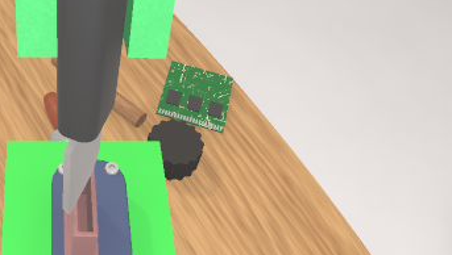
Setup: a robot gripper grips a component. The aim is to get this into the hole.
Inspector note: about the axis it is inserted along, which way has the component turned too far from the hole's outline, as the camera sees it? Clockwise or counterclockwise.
clockwise

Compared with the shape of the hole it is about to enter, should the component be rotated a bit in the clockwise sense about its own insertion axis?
No

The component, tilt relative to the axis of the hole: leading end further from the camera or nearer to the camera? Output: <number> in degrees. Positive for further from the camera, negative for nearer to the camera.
1

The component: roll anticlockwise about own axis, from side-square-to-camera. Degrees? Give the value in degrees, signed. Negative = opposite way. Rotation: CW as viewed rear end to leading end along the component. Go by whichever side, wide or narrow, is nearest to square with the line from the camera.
-20

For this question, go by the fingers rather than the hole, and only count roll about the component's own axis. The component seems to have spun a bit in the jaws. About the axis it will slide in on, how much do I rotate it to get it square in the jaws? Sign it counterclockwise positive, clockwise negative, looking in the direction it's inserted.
25°

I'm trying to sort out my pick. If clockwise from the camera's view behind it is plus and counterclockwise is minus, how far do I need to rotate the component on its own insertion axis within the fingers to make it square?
-25°
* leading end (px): (80, 191)
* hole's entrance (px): (84, 194)
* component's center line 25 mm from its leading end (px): (84, 145)
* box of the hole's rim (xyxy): [75, 159, 93, 231]
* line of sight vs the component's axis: 31°
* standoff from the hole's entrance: 2 mm
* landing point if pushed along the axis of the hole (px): (80, 194)
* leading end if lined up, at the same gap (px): (84, 191)
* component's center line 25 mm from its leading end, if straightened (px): (84, 144)
